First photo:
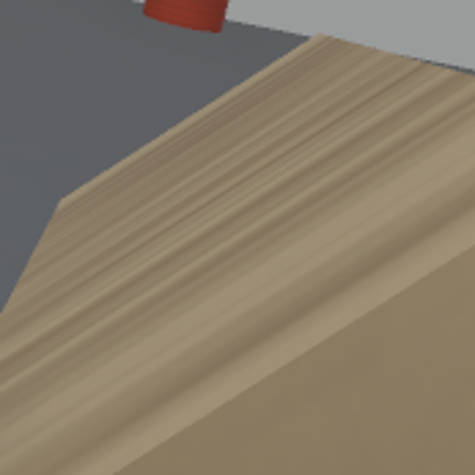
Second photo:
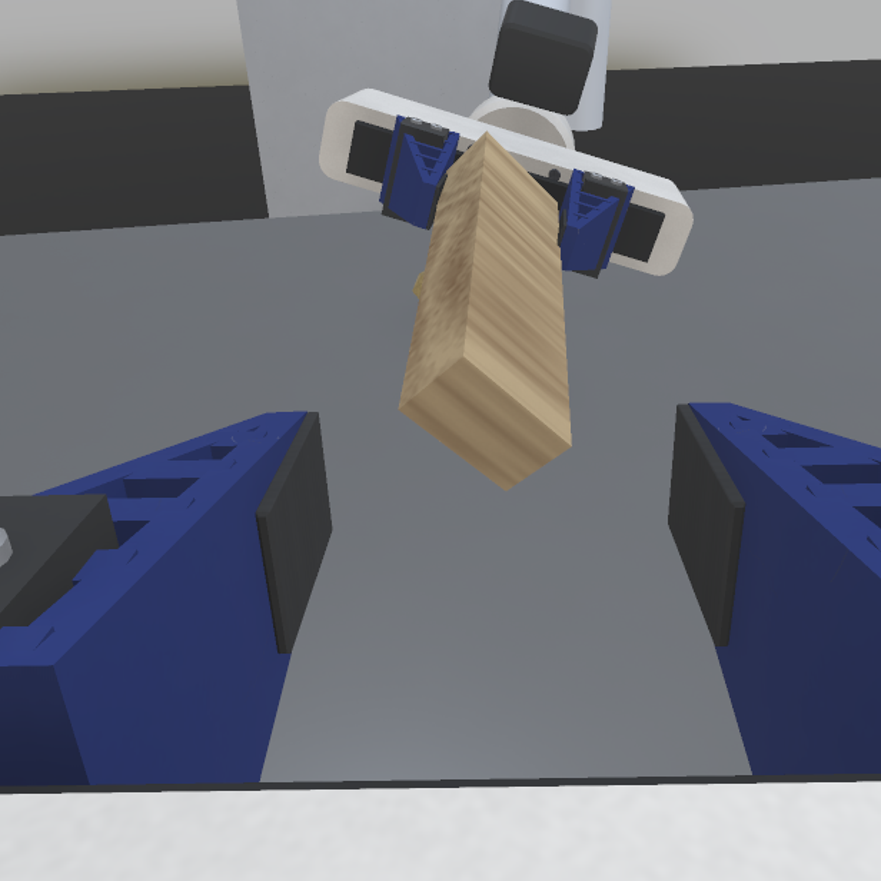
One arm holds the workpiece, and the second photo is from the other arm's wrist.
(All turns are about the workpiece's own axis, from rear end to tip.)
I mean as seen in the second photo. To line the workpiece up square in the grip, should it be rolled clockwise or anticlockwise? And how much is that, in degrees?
Anticlockwise, 31°
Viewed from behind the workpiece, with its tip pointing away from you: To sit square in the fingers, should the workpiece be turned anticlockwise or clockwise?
Clockwise
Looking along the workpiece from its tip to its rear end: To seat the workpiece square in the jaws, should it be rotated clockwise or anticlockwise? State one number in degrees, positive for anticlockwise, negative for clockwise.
+31
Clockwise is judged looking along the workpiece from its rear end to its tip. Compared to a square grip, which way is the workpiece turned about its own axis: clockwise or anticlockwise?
Anticlockwise
